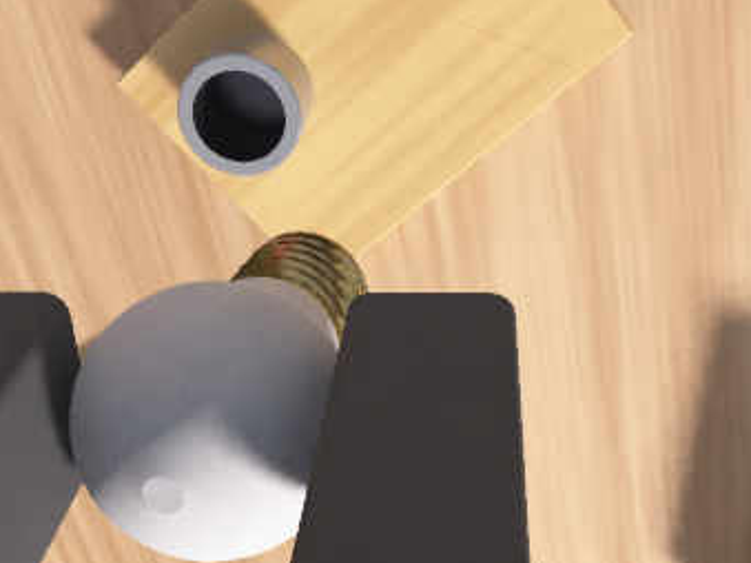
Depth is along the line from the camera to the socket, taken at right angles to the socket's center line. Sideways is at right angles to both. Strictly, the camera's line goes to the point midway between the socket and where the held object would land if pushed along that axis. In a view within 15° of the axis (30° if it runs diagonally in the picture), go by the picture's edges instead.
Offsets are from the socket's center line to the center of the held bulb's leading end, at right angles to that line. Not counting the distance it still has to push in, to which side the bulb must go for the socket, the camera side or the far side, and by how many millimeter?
To the far side, 12.9 mm.
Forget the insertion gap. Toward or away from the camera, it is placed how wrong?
Too much toward the camera
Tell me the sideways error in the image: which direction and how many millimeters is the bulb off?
Right, 17.8 mm
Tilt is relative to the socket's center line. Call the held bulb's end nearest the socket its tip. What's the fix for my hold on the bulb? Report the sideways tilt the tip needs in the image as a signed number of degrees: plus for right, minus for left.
-8°
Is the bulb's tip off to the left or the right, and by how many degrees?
The right, 8°
